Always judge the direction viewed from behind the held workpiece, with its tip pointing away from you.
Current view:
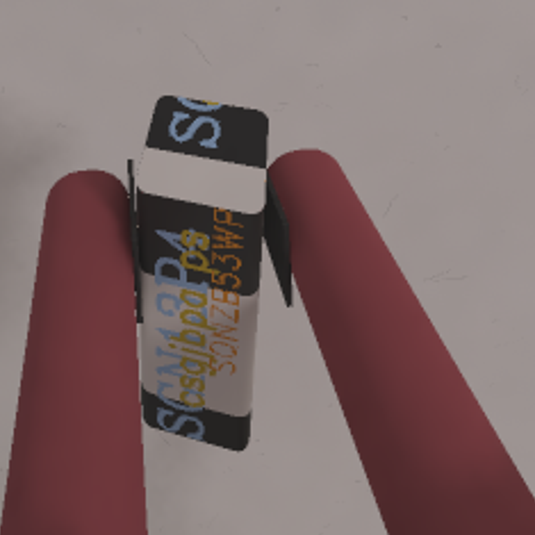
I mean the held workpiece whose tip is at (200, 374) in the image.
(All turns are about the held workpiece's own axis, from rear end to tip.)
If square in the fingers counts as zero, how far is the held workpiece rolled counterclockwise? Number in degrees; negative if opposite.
-17
